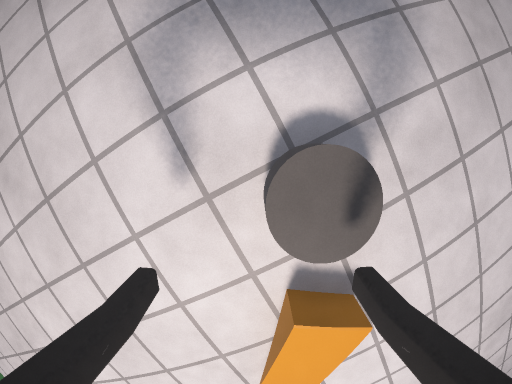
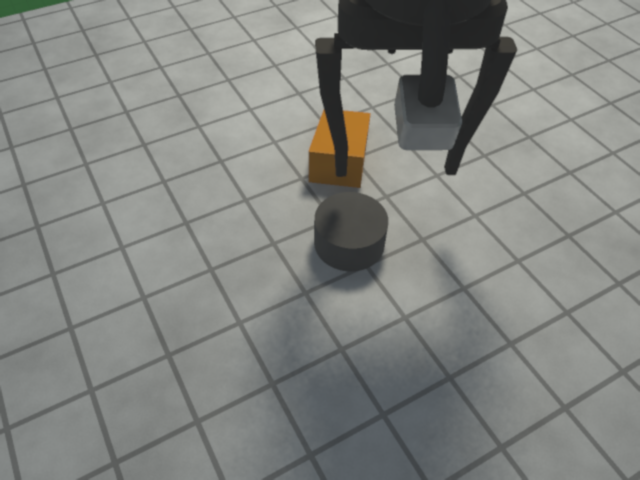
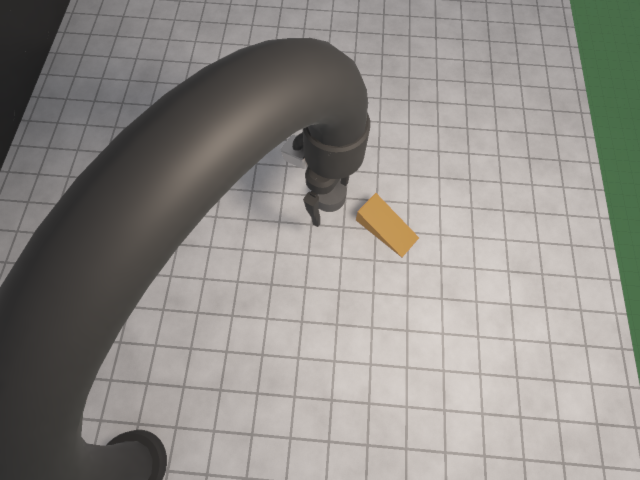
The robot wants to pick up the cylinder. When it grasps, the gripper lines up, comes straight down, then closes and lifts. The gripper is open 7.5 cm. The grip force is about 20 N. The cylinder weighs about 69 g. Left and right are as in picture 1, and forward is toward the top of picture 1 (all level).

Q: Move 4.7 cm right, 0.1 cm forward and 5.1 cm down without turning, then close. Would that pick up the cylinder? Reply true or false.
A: false

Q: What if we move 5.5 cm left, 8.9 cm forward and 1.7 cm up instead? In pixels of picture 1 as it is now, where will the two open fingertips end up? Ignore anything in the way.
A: [9, 58] and [192, 9]

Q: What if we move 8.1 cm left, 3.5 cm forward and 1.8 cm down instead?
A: [30, 184] and [151, 181]
